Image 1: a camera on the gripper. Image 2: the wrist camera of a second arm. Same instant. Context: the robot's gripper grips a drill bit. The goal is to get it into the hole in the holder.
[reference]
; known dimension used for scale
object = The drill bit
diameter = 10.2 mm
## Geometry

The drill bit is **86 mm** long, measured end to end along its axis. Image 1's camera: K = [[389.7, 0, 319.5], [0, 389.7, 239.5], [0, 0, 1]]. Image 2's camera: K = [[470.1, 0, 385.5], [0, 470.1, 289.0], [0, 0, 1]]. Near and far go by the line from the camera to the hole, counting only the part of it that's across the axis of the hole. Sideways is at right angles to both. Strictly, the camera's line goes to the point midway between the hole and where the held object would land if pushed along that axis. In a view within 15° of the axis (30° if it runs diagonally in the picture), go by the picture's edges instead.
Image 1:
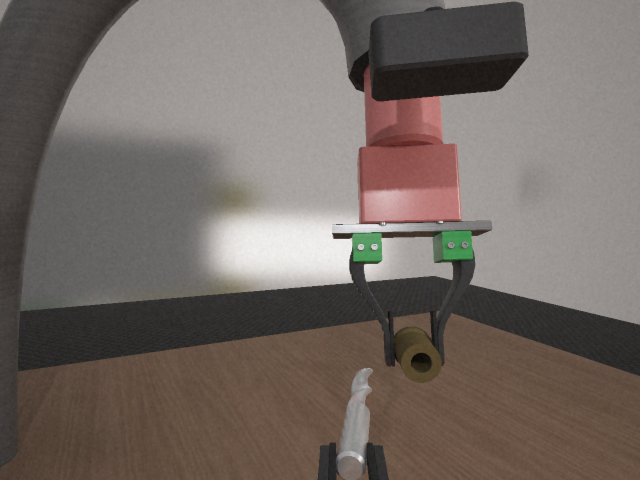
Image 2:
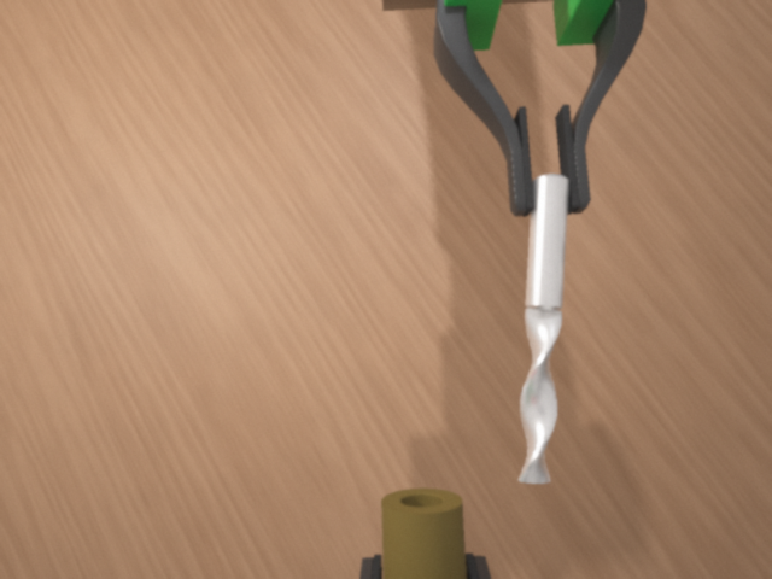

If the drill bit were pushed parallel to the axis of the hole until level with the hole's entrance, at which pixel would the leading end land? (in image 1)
[363, 370]
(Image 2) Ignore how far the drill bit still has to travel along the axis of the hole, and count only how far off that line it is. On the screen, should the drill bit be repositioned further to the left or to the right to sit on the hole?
It should be repositioned further to the left.
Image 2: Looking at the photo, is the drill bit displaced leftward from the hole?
No
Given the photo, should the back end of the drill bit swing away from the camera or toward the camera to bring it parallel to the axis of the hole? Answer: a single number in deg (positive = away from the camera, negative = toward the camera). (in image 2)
1
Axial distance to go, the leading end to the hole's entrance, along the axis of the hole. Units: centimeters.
0.3 cm
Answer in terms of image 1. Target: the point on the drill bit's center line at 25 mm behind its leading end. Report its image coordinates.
[361, 391]
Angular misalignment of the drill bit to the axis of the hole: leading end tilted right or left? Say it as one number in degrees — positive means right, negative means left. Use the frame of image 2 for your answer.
-7
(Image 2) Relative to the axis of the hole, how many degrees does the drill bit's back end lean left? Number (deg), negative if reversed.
-7
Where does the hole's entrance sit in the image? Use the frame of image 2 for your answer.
[421, 499]
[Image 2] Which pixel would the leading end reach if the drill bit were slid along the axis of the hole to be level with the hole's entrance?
[535, 493]
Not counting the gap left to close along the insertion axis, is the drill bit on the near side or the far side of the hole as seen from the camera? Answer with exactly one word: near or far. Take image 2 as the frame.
far
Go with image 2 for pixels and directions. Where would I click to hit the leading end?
[534, 480]
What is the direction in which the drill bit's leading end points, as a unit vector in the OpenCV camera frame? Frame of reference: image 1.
[0.16, -0.02, 0.99]
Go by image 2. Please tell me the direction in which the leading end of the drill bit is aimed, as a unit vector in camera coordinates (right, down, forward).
[-0.08, 0.99, -0.09]
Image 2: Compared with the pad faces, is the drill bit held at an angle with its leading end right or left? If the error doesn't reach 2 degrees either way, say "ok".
Left
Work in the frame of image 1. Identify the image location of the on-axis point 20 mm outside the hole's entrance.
[429, 378]
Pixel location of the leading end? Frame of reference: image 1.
[364, 373]
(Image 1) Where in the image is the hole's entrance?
[421, 363]
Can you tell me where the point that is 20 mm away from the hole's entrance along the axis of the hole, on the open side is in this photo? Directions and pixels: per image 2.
[418, 424]
